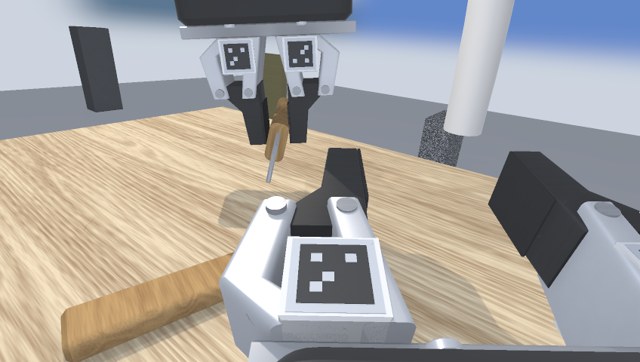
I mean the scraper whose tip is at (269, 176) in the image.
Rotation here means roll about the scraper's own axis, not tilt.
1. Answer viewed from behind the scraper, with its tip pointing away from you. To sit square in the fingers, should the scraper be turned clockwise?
Yes
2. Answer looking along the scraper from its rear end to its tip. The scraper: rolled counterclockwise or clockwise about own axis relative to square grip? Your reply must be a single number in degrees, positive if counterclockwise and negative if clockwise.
16.4
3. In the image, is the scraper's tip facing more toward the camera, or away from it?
Toward
